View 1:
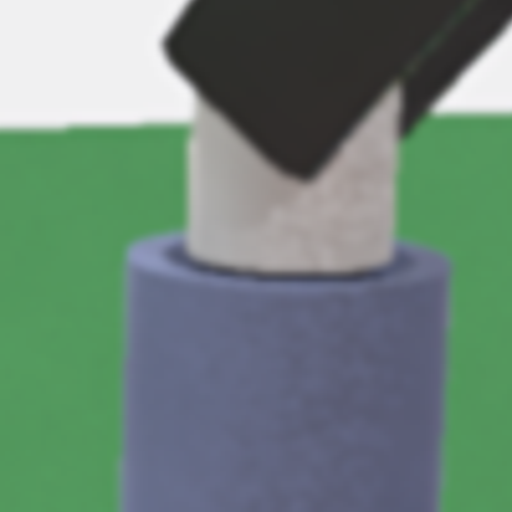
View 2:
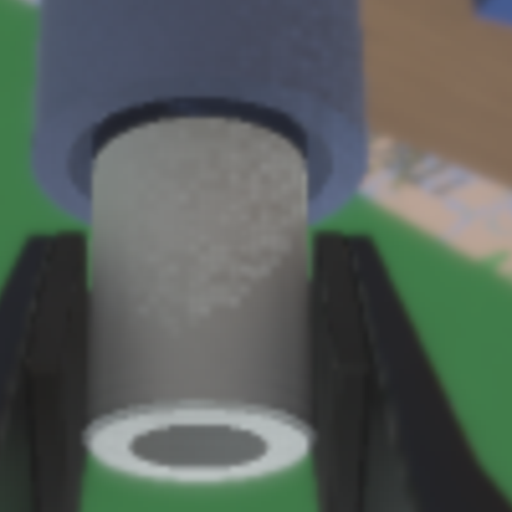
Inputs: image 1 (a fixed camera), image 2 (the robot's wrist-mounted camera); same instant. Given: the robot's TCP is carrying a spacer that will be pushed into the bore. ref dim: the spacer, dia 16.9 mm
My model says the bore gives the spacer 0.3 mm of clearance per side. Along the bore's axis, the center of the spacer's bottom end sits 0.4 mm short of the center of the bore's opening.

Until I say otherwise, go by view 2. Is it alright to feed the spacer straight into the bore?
Yes. It's lined up and straight, so slide it straight in.
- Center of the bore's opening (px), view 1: x=289, y=257
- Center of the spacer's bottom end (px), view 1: x=289, y=252
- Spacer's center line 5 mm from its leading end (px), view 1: x=291, y=192
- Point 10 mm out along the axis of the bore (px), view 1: x=293, y=136
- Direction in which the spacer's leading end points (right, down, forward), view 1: [-0.03, 0.94, 0.34]
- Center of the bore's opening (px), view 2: x=199, y=169
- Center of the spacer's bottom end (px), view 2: x=199, y=174
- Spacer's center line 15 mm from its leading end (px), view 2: x=199, y=347
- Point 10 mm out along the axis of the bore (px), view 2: x=199, y=282
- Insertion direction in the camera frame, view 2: [0.00, -0.91, 0.41]
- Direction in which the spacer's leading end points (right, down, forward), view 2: [0.00, -0.91, 0.41]
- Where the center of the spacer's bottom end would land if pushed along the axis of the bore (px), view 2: x=199, y=169
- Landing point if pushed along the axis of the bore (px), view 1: x=289, y=257
